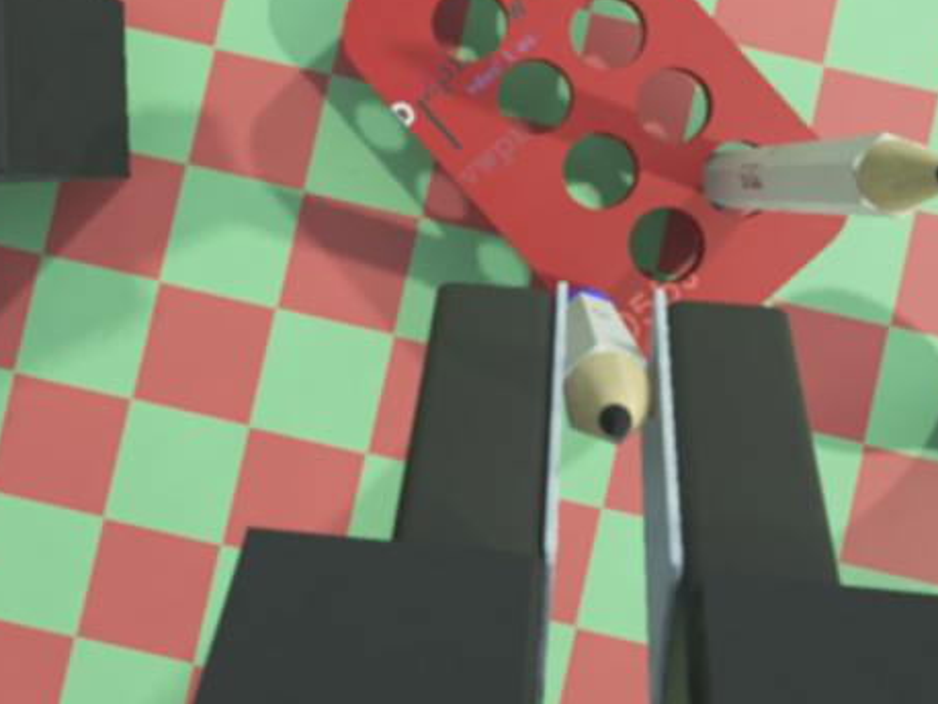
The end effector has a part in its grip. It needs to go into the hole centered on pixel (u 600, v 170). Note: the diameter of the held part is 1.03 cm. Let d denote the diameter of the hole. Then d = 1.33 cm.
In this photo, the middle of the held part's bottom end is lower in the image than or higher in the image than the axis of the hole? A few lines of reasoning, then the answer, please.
Leading end at (585, 318), hole at (600, 170)
Gap along the axis ≈ 1.6 mm
Pushed straight in, it lands at (583, 317)
Its miss has a component of 146.7 px down in the image
Scale that way ≈ 5.84 px/mm
Offset = 146.7 / 5.84 = 25.1 mm
Answer: Lower
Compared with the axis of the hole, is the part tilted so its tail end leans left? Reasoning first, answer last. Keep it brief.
Leading end at (585, 318)
50 mm back along its center line: (594, 348)
If it were straight, that would be at (636, 353)
The difference has a component of 42.3 px left
At about 7.47 px/mm, that's 42.3 / 7.47 = 5.7 mm
Its tail end leans asin(5.7 / 50) = 7° that way, so its leading end points right
Answer: Yes
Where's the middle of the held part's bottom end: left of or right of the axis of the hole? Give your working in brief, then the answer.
Leading end at (585, 318), hole at (600, 170)
Gap along the axis ≈ 1.6 mm
Pushed straight in, it lands at (583, 317)
Its miss has a component of 17.8 px left
Scale that way ≈ 5.83 px/mm
Offset = 17.8 / 5.83 = 3.1 mm
Answer: Left
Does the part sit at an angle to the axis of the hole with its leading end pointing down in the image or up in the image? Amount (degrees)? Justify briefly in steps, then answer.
Leading end at (585, 318)
50 mm back along its center line: (594, 348)
If it were straight, that would be at (636, 353)
The difference has a component of 4.8 px up in the image
At about 7.5 px/mm, that's 4.8 / 7.5 = 0.6 mm
Its tail end leans asin(0.6 / 50) = 1° that way, so its leading end points down in the image
Answer: 1 deg down
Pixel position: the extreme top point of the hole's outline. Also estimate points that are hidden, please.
(600, 131)
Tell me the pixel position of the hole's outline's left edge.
(562, 170)
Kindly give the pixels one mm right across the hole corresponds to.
5.8
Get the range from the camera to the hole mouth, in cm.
23.9 cm
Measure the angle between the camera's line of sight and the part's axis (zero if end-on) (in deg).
5
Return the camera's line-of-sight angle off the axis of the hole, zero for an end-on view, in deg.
9
